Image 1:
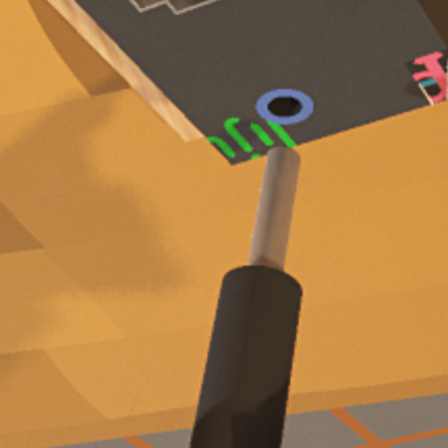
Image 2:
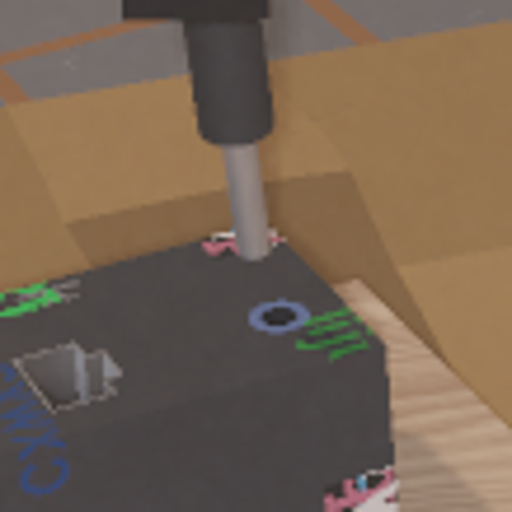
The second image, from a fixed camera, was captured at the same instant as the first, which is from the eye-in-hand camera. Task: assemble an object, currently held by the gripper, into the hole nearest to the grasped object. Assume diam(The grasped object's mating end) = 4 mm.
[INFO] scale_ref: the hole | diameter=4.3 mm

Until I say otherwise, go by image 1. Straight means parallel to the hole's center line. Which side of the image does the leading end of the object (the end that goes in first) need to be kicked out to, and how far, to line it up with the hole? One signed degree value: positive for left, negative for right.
8°
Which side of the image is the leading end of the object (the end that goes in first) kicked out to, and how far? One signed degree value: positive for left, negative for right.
-8°
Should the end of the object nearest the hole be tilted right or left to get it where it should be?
left
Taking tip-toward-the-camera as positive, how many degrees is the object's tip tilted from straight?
-2 degrees
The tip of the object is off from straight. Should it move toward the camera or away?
toward
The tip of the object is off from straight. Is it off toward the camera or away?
away
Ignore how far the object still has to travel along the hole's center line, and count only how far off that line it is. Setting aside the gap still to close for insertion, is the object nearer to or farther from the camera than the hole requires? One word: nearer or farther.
nearer
